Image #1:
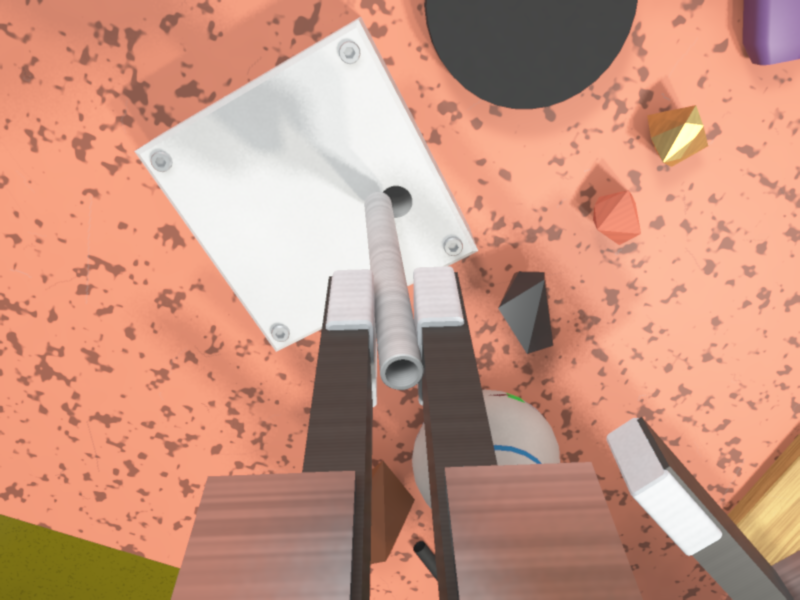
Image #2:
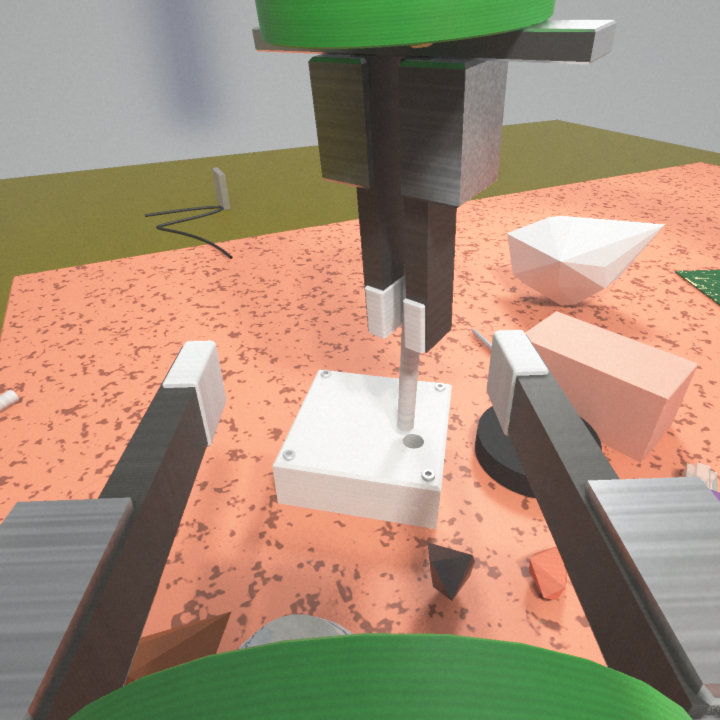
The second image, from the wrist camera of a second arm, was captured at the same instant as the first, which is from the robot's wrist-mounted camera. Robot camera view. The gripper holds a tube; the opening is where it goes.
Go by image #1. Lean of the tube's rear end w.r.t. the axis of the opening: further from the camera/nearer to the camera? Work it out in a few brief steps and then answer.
If it were straight, the tube would be seen about 17° from end-on
It's seen about 21° from end-on
Its rear end leans 21 - 17 = 4° further from the camera, so its tip points nearer to the camera
=> further
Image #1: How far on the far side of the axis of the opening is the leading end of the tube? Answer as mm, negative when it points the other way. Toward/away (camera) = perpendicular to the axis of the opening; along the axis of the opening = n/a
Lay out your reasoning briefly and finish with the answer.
Image #1: tip at (377, 204), opening at (395, 201)
Image #2: tip at (405, 425), opening at (413, 441)
Let g be the gap along the axis, d the offset away from image #1's camera, and s the offset to the right in image #1
s ≈ -4.9 mm
In image #1 it looks 0.5 mm out along the axis: 0.28 g + 0.96 d + 0.04 s = 0.5
In image #2 it looks 6.4 mm out along the axis: 0.73 g - 0.58 d - 0.36 s = 6.4
Solving: g = 5.6 mm, d = -0.9 mm
=> -0.9
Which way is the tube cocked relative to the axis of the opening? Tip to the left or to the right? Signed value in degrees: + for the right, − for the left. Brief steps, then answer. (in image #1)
Tip at (377, 204)
50 mm back along its center line: (390, 295)
If it were straight, that would be at (375, 278)
The difference has a component of 14.5 px to the right
At about 5.01 px/mm, that's 14.5 / 5.01 = 2.9 mm
Its rear end leans asin(2.9 / 50) = 3° that way, so its tip points to the left
=> -3
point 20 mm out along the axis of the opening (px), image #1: (397, 225)
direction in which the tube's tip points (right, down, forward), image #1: [-0.08, -0.49, 0.87]
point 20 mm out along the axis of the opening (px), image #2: (415, 404)
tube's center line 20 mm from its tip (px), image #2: (407, 390)
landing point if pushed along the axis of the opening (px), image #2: (405, 435)
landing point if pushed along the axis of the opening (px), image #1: (377, 198)
